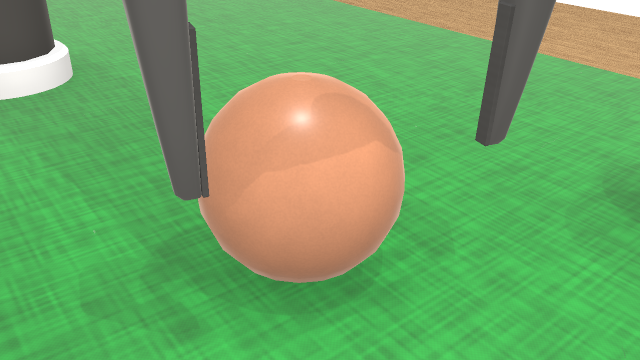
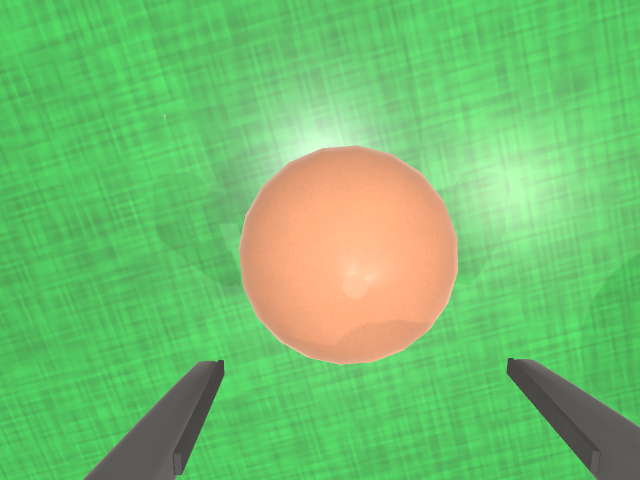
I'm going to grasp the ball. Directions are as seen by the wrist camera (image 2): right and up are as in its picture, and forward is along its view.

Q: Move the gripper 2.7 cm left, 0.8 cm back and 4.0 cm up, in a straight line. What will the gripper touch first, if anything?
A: The ball

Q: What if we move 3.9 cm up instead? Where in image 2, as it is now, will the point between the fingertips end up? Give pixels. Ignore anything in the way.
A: [365, 242]

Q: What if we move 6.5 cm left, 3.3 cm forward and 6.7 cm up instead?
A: [188, 169]

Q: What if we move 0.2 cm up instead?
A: [365, 358]
